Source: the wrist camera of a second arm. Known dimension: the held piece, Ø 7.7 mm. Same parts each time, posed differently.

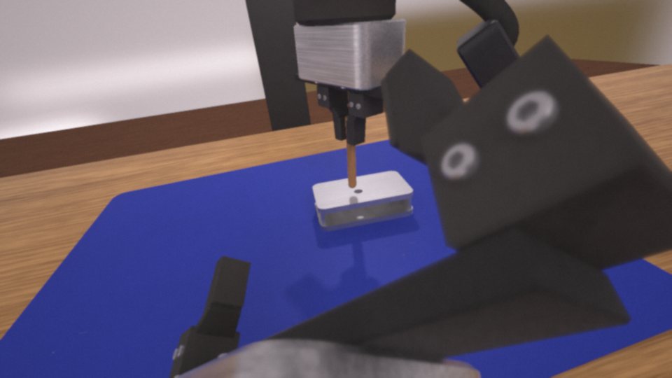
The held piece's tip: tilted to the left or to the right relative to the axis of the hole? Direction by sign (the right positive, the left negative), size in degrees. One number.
-3

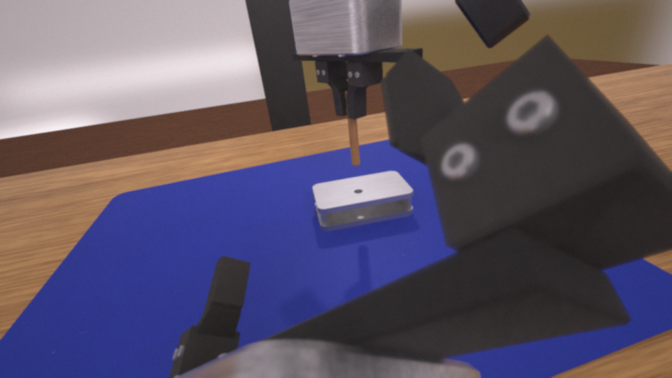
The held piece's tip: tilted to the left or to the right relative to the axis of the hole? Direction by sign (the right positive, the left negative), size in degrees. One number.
0
